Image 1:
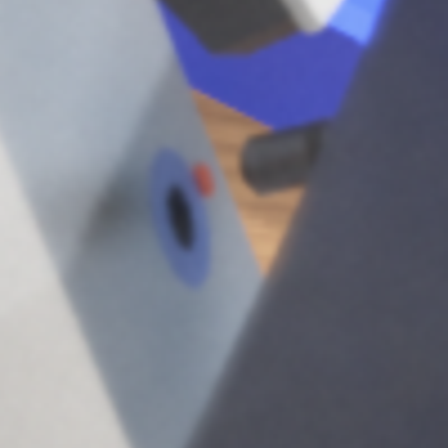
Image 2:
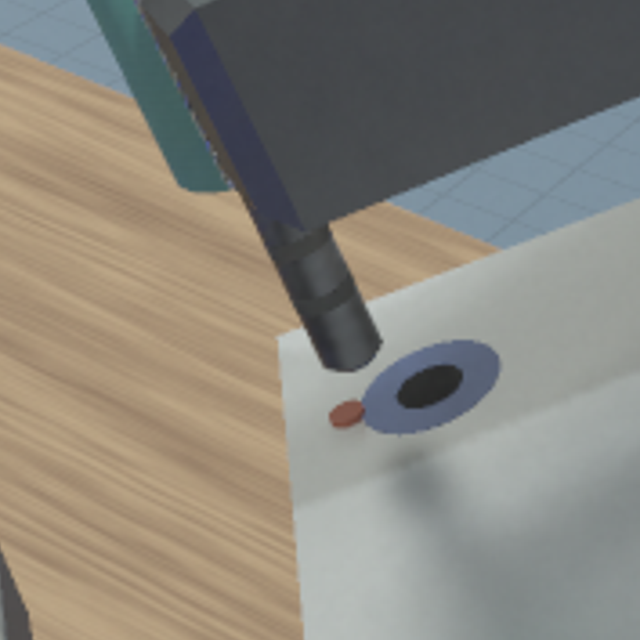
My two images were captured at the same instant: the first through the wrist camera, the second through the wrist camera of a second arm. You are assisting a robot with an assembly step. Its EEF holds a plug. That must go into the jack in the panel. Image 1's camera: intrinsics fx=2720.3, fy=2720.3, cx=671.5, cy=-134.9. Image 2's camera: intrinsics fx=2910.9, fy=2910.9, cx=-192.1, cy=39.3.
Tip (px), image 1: (247, 168)
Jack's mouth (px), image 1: (180, 217)
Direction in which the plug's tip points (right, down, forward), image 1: [-0.95, 0.24, 0.18]
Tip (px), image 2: (355, 359)
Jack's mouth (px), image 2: (430, 387)
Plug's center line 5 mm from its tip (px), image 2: (319, 283)
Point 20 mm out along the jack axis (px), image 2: (279, 84)
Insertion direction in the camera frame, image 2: [0.46, 0.82, 0.33]
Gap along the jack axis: 3.7 mm
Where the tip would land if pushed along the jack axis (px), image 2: (382, 412)
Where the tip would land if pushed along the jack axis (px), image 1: (187, 184)
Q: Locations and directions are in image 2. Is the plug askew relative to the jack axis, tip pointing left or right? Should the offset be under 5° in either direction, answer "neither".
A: neither
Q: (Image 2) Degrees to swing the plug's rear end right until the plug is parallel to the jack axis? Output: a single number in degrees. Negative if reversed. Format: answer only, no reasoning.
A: -1
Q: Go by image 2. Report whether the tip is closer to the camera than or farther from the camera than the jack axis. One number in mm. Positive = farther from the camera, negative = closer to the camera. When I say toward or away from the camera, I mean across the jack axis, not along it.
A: -0.3
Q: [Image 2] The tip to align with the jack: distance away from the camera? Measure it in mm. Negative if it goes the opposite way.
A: 0.3
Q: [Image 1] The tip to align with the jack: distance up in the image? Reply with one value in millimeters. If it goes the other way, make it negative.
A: -1.7
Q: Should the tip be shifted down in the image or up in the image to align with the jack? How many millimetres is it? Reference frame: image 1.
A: Down, 1.7 mm
